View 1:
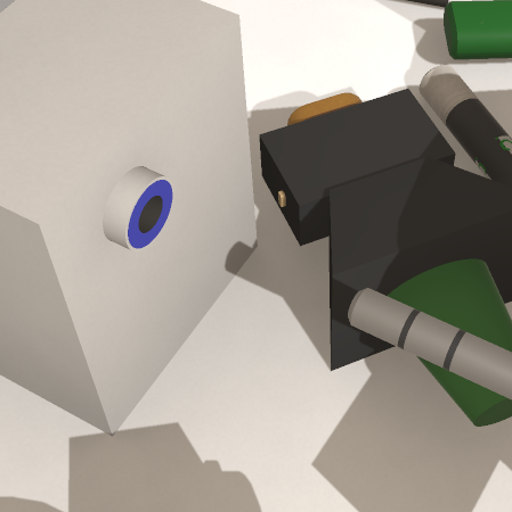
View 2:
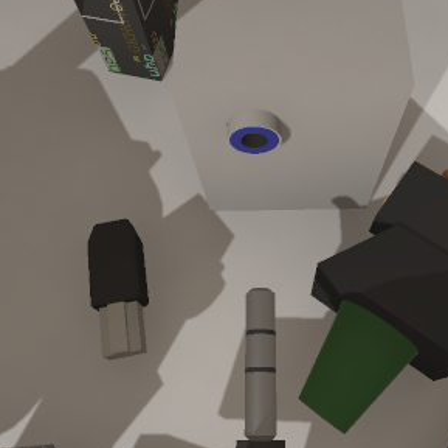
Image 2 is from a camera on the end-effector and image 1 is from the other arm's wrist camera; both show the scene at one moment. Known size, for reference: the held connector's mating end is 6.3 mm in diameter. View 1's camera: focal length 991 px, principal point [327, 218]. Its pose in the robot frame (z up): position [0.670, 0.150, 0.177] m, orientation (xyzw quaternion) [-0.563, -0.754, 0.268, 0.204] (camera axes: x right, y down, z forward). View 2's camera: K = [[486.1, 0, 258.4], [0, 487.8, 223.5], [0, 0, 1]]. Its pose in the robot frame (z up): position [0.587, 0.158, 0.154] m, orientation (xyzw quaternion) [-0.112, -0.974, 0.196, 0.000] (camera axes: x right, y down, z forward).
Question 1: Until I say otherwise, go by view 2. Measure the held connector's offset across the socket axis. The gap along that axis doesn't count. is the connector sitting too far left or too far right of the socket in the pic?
too far right

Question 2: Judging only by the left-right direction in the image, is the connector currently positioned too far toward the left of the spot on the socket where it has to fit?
No

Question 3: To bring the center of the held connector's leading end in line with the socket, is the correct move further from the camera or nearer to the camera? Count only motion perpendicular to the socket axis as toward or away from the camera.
nearer

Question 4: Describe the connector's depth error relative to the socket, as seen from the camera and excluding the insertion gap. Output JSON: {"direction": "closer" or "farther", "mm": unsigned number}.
{"direction": "farther", "mm": 1}
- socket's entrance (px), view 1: [150, 214]
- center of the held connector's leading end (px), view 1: [354, 304]
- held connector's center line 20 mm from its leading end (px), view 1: [473, 358]
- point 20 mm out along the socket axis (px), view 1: [254, 261]
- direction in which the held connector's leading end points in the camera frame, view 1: [-0.87, -0.38, 0.30]
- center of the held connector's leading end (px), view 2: [260, 290]
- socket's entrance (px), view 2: [254, 140]
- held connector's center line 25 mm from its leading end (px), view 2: [260, 412]
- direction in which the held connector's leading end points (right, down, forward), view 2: [0.00, -0.92, 0.38]
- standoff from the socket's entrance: 37 mm
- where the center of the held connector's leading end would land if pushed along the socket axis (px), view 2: [260, 143]
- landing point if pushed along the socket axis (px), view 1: [156, 213]

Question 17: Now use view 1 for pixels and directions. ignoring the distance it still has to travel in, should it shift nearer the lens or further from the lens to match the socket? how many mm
nearer the lens, 2 mm

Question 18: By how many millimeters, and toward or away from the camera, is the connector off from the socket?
2 mm away from the camera.
